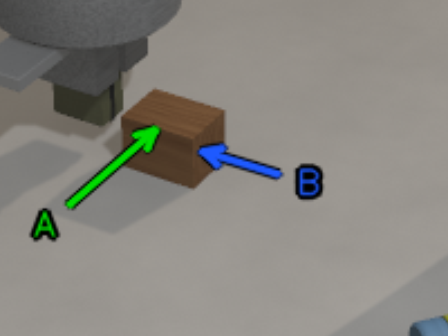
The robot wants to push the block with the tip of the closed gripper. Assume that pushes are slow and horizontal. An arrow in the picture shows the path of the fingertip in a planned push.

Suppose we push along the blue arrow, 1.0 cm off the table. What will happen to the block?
It slides along with almost no turn.
